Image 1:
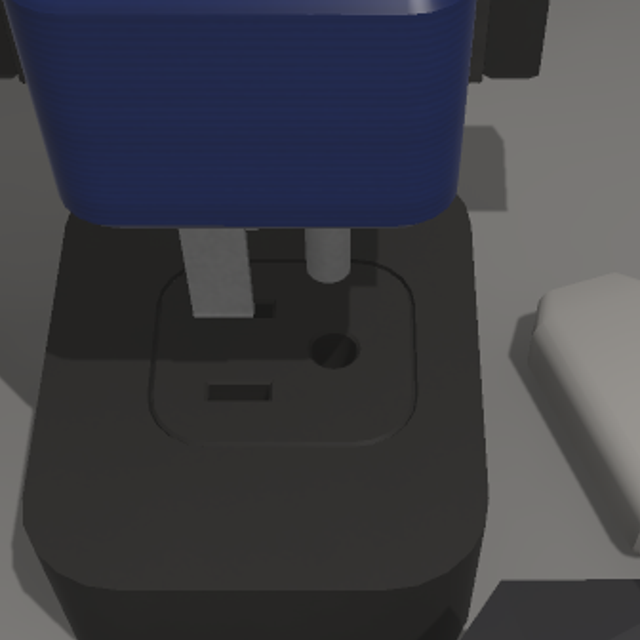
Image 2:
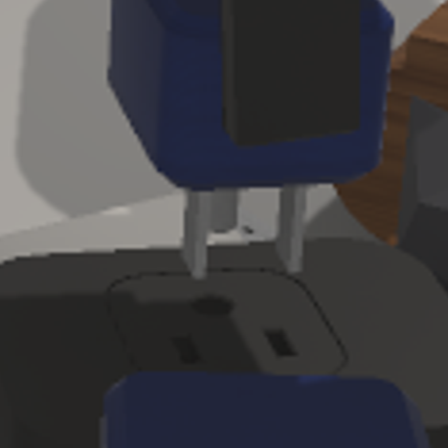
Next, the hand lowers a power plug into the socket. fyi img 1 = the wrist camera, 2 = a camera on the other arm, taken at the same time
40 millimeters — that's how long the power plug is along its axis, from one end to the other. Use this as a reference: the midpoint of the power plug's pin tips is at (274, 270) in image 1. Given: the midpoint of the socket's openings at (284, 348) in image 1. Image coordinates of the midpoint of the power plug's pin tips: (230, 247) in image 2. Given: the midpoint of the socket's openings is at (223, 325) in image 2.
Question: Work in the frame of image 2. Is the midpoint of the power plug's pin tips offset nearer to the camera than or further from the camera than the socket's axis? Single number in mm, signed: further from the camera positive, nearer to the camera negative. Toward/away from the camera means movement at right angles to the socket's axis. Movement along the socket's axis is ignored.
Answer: -0.3
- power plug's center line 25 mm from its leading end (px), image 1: (256, 50)
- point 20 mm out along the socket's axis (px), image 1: (273, 209)
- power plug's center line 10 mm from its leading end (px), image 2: (235, 179)
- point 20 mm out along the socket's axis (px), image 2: (233, 191)
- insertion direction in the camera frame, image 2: [-0.04, 0.92, 0.40]
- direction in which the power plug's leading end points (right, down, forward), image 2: [-0.04, 0.92, 0.40]
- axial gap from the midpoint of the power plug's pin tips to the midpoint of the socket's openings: 12.0 mm
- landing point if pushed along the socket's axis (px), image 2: (223, 327)
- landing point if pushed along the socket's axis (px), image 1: (281, 348)
